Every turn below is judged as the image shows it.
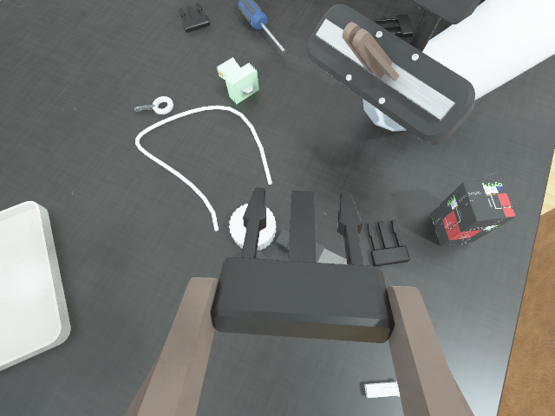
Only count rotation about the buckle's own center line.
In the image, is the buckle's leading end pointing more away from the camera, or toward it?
Away

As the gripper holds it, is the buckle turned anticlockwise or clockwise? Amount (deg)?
2° clockwise

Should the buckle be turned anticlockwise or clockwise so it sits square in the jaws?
Anticlockwise
